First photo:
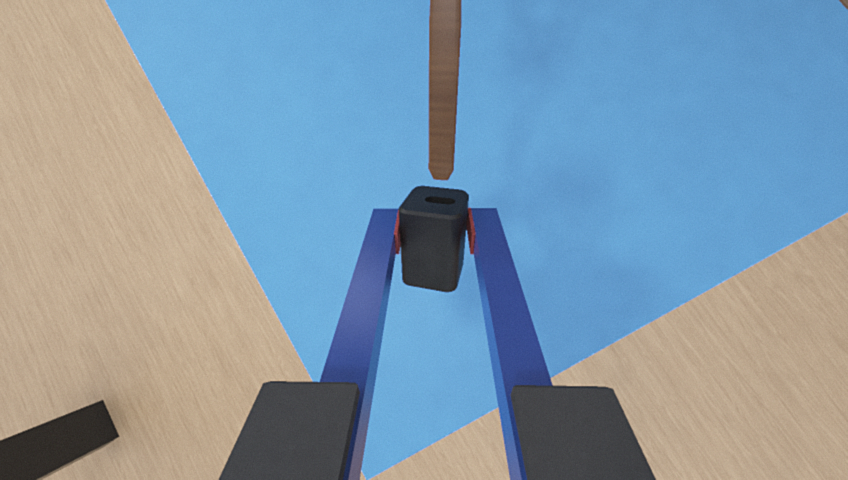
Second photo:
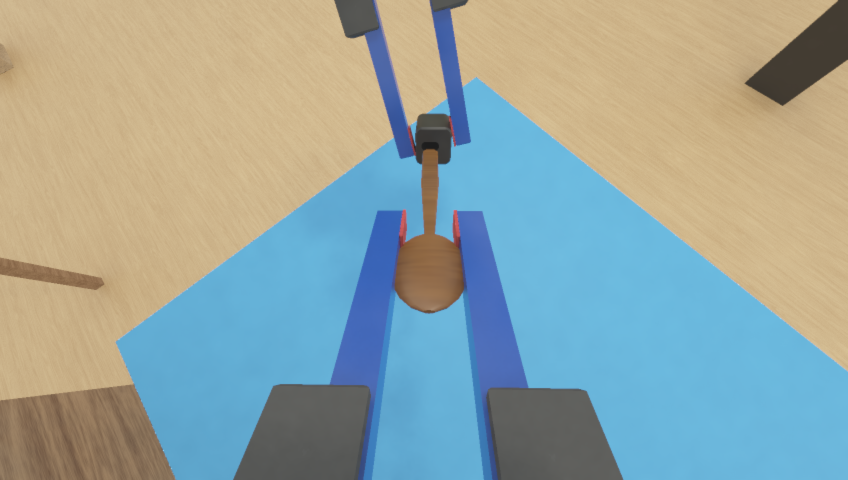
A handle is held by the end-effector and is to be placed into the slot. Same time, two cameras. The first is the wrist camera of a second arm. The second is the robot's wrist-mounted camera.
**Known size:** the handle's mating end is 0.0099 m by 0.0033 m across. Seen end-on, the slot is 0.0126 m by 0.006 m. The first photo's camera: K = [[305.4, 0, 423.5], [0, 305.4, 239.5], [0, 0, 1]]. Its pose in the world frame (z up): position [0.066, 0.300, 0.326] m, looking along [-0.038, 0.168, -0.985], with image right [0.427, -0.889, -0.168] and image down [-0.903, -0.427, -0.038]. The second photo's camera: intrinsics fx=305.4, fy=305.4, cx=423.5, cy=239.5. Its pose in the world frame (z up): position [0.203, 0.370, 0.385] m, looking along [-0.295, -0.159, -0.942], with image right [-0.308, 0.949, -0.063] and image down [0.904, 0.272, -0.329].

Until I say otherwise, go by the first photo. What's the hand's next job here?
It's lined up and straight, so push it straight in.

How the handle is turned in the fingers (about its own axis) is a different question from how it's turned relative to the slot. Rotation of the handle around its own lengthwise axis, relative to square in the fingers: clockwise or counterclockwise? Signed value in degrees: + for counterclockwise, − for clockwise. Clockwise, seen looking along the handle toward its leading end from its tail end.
0

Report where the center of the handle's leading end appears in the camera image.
[440, 179]

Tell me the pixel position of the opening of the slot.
[440, 200]

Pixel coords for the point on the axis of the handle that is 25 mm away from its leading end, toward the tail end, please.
[442, 110]

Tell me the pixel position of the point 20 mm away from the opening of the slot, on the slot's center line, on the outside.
[441, 150]

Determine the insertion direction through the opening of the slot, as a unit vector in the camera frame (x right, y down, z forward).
[0.00, 0.84, 0.54]

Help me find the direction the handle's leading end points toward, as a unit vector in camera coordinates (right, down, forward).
[0.00, 0.84, 0.54]

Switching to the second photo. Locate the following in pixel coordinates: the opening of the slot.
[430, 146]

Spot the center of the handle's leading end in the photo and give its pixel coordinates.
[430, 150]

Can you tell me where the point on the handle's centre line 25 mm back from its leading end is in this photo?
[430, 165]

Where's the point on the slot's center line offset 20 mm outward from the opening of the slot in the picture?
[430, 156]

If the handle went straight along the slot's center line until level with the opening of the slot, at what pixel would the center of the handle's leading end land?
[430, 146]

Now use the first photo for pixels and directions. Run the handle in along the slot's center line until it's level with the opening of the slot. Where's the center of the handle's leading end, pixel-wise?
[440, 200]
